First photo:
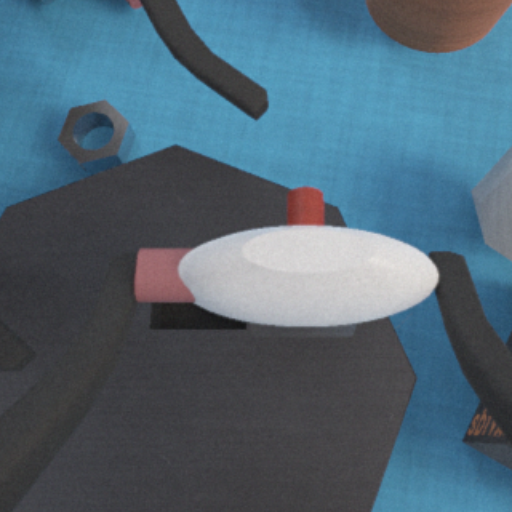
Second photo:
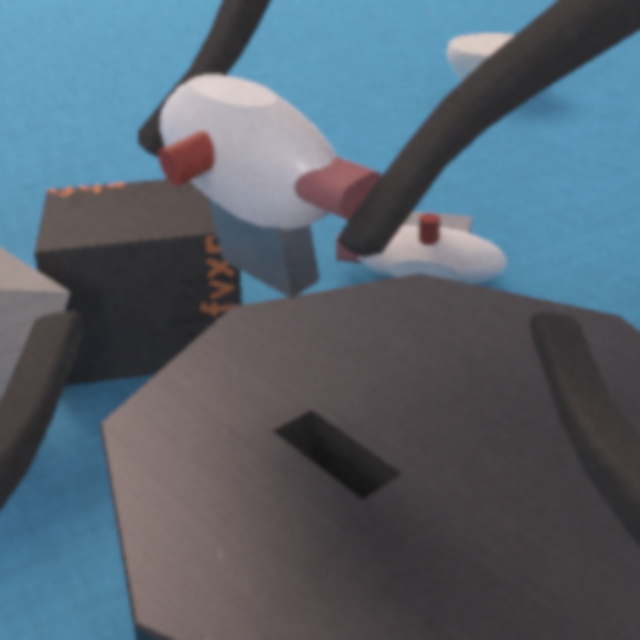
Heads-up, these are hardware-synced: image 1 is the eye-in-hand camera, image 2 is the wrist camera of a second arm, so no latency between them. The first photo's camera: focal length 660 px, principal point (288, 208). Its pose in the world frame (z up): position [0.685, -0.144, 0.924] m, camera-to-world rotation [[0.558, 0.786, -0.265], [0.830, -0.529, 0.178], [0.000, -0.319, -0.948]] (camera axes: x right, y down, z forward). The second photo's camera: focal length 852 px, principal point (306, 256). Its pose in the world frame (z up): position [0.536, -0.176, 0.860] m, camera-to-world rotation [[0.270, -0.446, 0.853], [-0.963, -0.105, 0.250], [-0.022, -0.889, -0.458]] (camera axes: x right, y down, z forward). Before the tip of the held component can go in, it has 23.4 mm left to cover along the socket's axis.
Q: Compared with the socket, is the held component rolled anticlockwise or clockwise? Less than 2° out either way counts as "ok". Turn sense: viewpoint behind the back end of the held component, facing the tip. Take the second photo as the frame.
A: ok
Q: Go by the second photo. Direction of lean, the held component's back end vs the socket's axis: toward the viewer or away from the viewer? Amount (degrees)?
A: toward, 6°
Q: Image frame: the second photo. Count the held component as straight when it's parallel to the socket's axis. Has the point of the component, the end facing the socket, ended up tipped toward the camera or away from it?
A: Away from it
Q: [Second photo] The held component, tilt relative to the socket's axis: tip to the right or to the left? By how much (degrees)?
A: right, 8°
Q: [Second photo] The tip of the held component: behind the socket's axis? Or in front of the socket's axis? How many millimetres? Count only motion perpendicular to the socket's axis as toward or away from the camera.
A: behind, 23 mm
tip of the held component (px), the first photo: (301, 321)
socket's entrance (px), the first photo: (198, 310)
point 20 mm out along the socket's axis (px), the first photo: (187, 294)
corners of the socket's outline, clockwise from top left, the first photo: (152, 291), (247, 291), (246, 329), (149, 329)
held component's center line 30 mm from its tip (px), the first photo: (306, 265)
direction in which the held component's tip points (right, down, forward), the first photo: [-0.01, 0.47, 0.88]
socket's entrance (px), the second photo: (335, 451)
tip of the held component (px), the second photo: (270, 271)
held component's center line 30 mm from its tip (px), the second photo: (239, 124)
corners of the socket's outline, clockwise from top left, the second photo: (271, 430), (311, 409), (402, 473), (362, 500)
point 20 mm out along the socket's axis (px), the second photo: (334, 355)
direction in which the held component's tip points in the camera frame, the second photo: [0.15, 0.83, 0.54]
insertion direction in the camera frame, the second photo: [0.02, 0.89, 0.46]
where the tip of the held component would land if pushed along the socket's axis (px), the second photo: (275, 375)
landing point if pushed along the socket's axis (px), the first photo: (299, 336)
